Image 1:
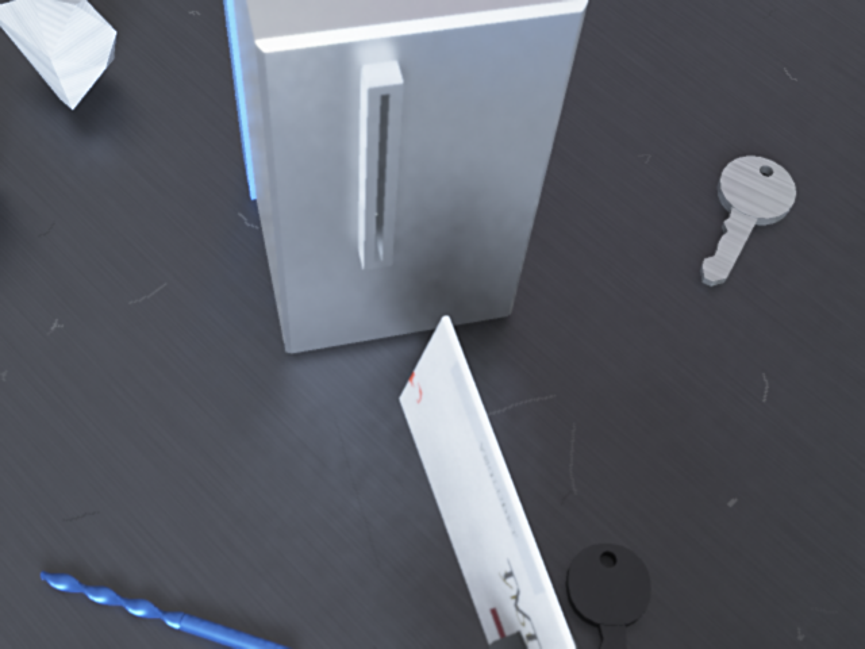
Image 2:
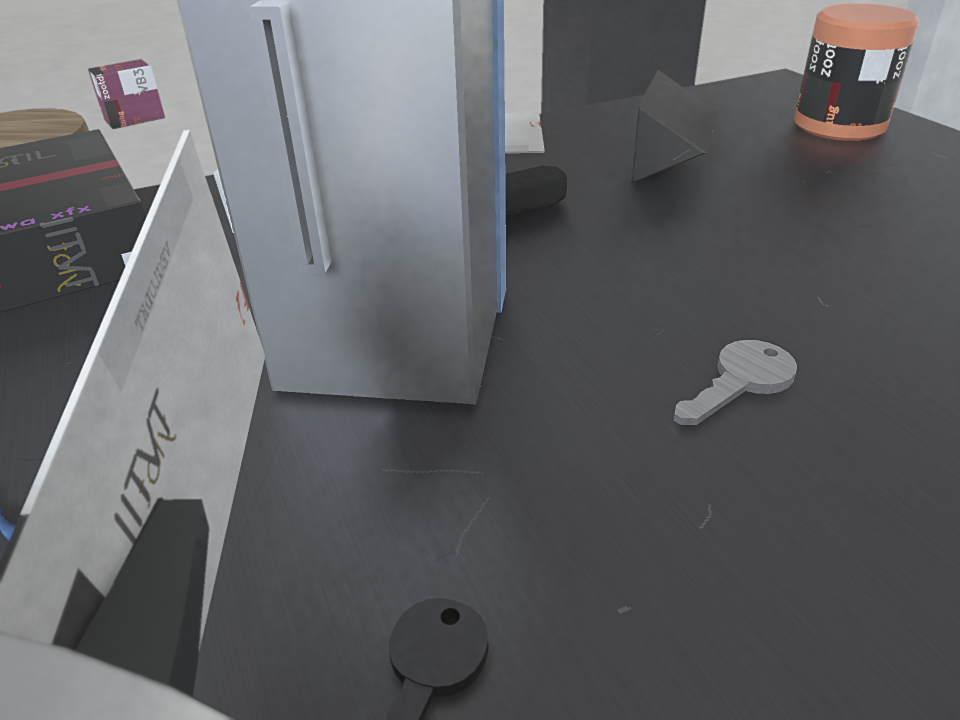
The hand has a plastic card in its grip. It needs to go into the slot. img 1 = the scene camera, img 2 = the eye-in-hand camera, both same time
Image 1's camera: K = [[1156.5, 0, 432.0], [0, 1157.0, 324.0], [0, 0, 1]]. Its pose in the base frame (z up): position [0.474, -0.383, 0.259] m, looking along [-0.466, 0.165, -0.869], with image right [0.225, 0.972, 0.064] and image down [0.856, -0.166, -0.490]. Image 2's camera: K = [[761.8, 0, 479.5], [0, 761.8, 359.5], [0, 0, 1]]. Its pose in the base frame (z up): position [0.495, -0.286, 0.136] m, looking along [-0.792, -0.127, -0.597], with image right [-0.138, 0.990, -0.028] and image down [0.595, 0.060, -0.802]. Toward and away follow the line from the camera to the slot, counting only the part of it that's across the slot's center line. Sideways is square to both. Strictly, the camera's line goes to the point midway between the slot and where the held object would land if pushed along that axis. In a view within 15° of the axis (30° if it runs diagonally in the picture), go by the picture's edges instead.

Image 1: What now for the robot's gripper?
Tilt the plastic card's rear end 6° to the left and 14° toward the viewer, pivoting on its tip. Shift the plastic card 0.9 mm to the right and 5.6 mm toward the viewer. Then push it straight in.
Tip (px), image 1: (420, 361)
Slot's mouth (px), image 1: (381, 187)
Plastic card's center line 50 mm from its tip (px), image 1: (517, 622)
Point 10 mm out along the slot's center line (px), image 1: (391, 228)
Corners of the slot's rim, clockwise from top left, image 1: (380, 97), (389, 96), (381, 259), (374, 260)
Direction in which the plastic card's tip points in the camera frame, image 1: [-0.34, -0.91, 0.24]
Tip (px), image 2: (230, 258)
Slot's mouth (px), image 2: (290, 154)
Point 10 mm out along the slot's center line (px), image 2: (274, 172)
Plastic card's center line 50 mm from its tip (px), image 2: (160, 495)
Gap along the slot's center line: 36.3 mm
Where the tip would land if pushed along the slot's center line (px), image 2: (295, 178)
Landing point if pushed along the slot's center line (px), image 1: (380, 203)
